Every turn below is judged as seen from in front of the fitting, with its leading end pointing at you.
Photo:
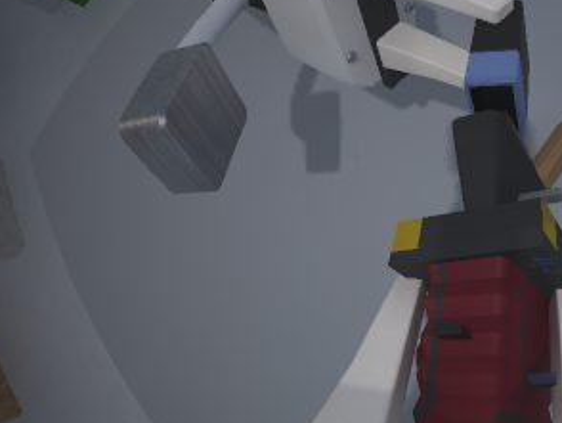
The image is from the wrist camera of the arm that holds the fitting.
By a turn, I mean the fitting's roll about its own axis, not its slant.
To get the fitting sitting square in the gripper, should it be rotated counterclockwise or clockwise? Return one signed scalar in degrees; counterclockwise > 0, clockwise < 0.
25.4
